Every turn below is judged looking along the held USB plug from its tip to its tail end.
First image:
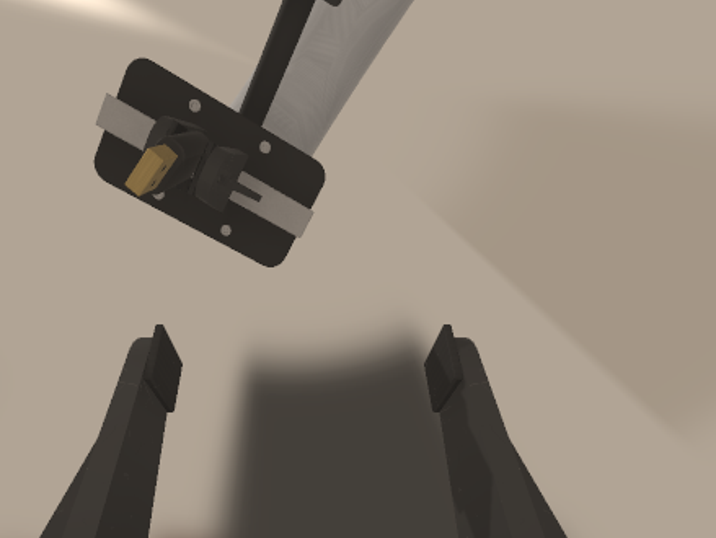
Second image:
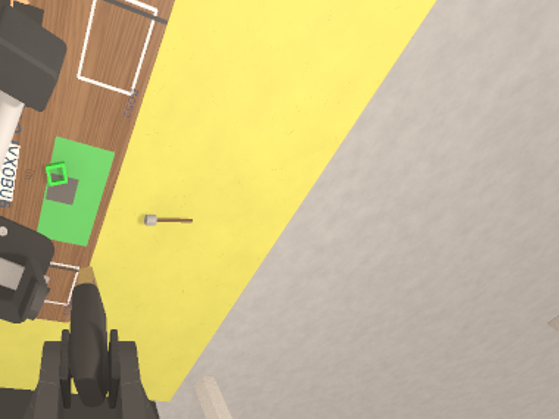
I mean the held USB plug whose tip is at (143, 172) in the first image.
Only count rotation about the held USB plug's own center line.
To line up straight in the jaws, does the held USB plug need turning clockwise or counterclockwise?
counterclockwise

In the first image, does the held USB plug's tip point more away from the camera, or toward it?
toward

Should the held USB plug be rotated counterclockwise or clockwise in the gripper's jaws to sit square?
counterclockwise
